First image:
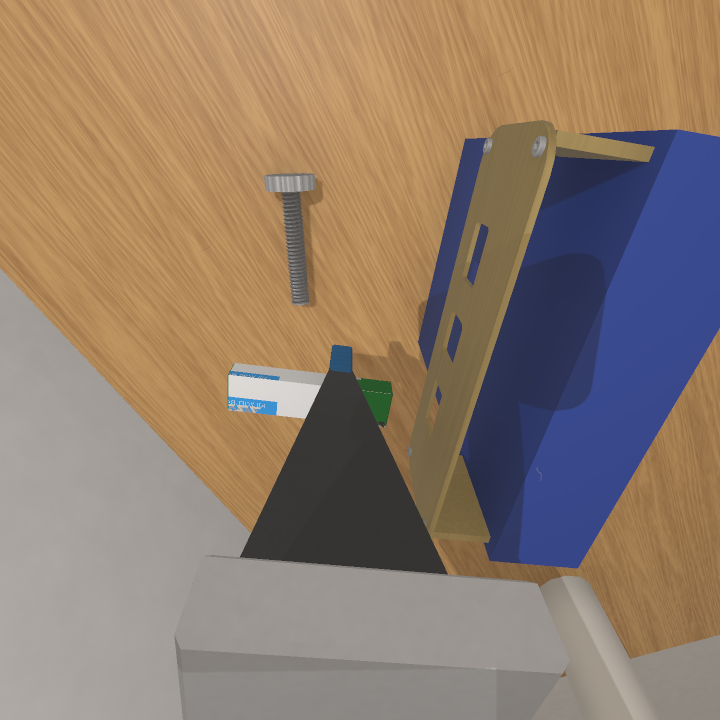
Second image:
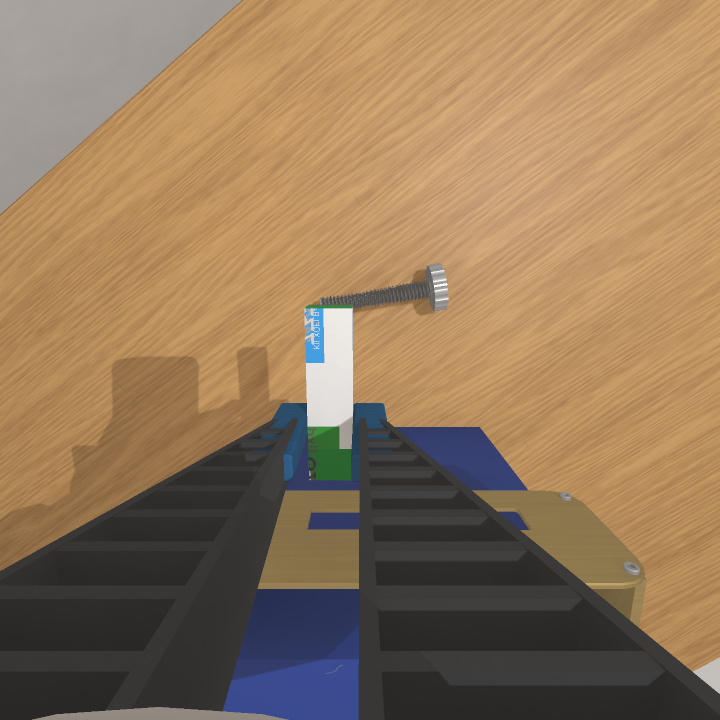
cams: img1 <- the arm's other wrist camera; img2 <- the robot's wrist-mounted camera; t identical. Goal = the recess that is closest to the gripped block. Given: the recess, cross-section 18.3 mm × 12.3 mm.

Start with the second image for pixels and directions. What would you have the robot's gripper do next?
It's lined up and straight, so slide it straight in.
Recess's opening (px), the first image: [432, 407]
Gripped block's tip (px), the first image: [388, 404]
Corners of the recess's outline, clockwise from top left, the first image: [435, 377], [442, 395], [430, 437], [425, 418]
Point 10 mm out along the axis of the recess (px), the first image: [406, 404]
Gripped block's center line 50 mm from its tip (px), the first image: [251, 388]
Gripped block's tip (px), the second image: [332, 475]
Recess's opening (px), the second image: [335, 518]
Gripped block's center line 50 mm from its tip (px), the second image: [329, 328]
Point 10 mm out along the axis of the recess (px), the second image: [335, 492]
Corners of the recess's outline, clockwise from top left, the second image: [311, 508], [361, 508], [362, 529], [306, 529]
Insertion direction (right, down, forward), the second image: [0.00, 0.98, 0.21]
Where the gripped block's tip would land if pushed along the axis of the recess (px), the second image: [332, 518]
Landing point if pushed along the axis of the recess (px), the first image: [432, 409]
